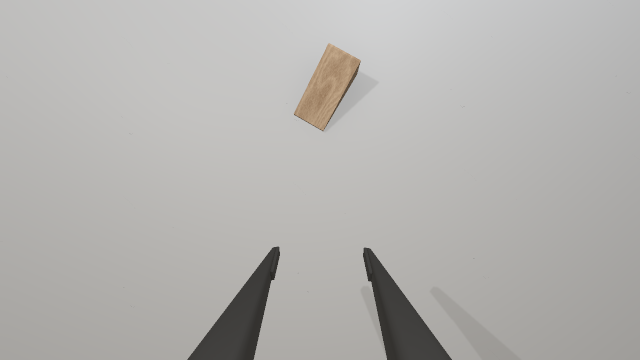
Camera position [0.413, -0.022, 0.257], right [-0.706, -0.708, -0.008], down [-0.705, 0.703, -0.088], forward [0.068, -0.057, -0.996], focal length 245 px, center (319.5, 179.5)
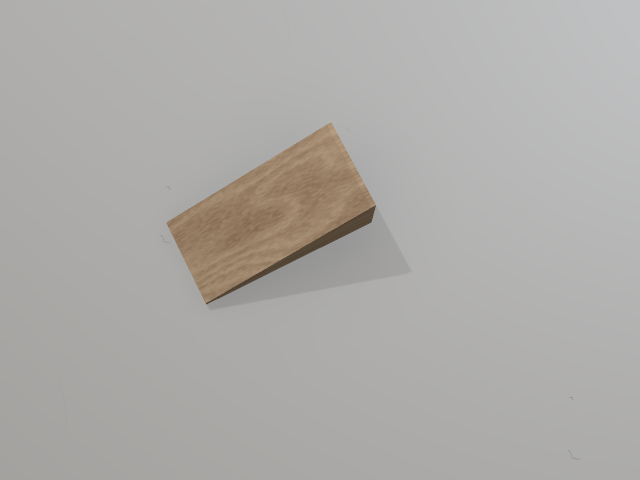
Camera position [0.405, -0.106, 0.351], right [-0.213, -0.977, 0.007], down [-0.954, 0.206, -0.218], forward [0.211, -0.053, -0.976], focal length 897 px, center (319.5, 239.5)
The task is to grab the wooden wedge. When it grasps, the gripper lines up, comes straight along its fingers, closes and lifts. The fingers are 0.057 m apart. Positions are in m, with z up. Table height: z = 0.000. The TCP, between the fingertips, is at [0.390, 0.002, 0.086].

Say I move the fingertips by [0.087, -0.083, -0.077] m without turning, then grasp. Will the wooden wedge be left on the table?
Yes

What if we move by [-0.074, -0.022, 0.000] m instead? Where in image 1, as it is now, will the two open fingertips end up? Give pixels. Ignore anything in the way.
[379, 306] and [465, 308]

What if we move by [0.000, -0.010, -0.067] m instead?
[299, 229] and [358, 229]

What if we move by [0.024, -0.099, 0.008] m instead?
[357, 122] and [441, 123]

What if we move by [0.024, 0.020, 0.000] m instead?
[234, 245] and [317, 246]

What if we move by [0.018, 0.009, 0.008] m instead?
[249, 243] and [336, 244]

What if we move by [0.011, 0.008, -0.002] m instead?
[260, 247] and [343, 248]

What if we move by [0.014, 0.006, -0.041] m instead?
[271, 233] and [338, 234]

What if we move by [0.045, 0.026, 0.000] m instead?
[206, 230] and [289, 230]
